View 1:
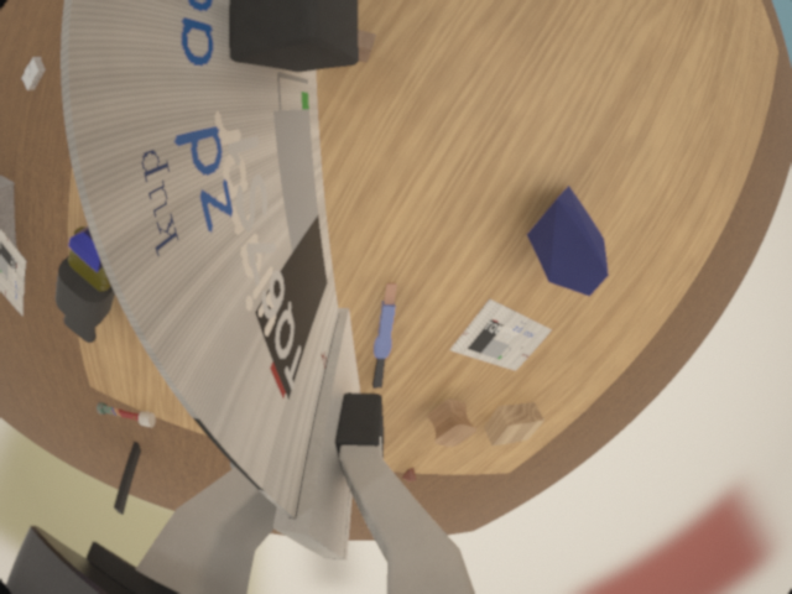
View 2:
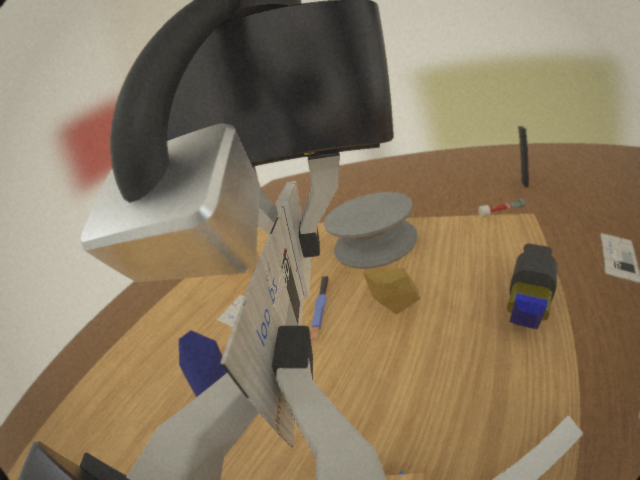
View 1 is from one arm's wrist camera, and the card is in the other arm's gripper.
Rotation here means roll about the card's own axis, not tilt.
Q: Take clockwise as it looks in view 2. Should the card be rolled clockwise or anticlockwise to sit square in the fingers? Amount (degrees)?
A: Clockwise, 6°
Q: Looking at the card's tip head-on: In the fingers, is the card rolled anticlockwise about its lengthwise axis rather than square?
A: No
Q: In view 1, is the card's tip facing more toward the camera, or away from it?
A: Away
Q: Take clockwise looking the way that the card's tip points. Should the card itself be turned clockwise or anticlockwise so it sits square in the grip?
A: Clockwise
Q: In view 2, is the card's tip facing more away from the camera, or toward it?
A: Away
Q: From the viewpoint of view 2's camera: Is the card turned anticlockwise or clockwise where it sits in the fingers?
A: Anticlockwise
